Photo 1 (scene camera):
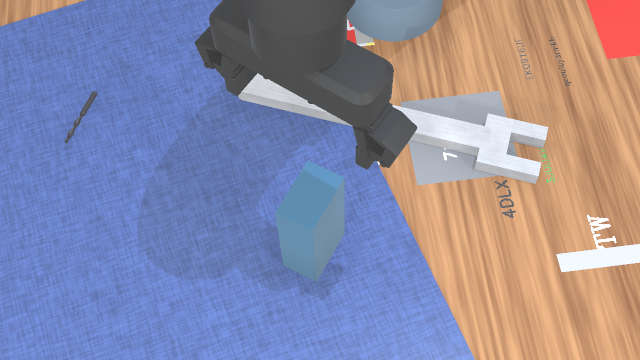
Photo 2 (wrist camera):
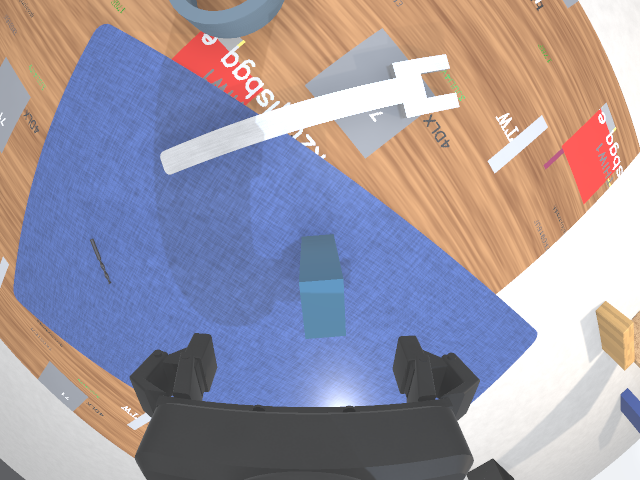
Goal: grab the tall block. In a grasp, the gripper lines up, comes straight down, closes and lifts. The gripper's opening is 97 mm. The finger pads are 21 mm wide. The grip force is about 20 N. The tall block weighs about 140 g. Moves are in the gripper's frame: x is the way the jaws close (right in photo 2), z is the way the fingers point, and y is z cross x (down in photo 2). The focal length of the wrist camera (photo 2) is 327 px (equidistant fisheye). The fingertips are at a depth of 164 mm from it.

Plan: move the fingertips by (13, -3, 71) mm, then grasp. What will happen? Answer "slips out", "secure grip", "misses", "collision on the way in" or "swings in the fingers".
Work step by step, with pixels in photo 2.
Open fingertips: (255, 286) and (390, 287)
Their height above the table: 102 mm
Way in: clear.
Between the pads: nothing. They close 2 mm short of it.
Answer: misses
